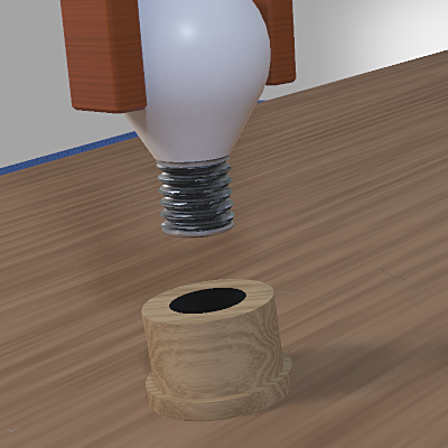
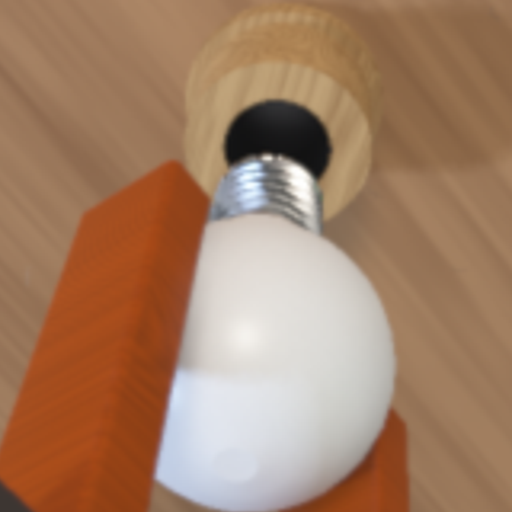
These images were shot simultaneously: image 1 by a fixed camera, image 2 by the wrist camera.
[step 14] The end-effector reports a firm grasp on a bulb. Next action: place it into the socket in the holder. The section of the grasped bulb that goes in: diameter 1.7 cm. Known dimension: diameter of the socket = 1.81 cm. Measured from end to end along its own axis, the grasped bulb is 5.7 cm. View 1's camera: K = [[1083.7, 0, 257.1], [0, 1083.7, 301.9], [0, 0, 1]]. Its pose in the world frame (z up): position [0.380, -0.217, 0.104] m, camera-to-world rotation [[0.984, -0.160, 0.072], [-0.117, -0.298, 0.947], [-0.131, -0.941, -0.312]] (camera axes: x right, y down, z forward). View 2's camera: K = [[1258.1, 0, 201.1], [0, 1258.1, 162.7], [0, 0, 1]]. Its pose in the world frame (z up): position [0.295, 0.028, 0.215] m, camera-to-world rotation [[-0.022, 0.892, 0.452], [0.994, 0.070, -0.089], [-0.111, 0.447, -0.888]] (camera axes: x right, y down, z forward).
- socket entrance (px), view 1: (207, 300)
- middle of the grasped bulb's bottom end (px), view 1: (198, 229)
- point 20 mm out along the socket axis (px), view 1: (194, 216)
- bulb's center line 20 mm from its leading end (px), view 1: (191, 141)
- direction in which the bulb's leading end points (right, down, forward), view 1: [0.06, 0.95, 0.31]
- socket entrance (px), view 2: (277, 149)
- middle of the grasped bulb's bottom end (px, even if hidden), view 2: (269, 200)
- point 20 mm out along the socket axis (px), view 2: (269, 206)
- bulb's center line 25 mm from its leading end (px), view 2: (256, 298)
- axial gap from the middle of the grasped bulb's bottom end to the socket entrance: 17 mm
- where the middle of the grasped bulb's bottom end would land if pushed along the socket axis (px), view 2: (275, 151)
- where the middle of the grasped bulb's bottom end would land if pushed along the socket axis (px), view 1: (209, 300)
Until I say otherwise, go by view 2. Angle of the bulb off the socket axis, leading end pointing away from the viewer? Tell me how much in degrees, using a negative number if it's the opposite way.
-4
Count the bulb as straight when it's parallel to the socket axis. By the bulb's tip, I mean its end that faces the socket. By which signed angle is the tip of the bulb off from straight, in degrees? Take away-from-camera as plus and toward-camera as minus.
-4°
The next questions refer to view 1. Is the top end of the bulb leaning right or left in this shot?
Right.
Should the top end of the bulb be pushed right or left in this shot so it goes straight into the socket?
Left.
